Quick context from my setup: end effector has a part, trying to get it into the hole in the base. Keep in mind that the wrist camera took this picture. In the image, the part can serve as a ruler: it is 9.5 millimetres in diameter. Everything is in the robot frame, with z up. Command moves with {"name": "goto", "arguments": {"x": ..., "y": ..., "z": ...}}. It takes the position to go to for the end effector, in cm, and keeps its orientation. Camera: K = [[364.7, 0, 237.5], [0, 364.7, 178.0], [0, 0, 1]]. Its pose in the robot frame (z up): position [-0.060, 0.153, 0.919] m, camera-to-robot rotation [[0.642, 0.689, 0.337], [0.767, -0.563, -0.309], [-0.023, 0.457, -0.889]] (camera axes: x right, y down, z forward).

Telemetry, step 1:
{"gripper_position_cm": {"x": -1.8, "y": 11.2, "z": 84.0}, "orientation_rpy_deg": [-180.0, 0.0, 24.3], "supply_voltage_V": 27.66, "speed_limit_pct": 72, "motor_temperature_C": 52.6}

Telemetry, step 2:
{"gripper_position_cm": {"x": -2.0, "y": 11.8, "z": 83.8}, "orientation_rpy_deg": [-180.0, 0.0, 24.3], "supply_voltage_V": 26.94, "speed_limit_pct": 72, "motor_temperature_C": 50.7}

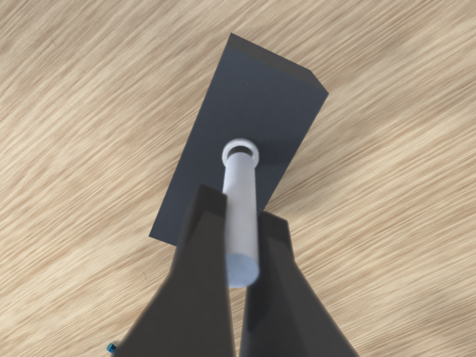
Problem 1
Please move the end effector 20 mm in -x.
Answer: {"name": "goto", "arguments": {"x": -4.0, "y": 11.8, "z": 83.8}}
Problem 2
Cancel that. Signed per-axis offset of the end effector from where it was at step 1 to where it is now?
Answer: {"x": -0.2, "y": 0.6, "z": -0.2}
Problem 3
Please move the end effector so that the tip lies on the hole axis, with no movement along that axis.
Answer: {"name": "goto", "arguments": {"x": -2.0, "y": 11.8, "z": 83.8}}
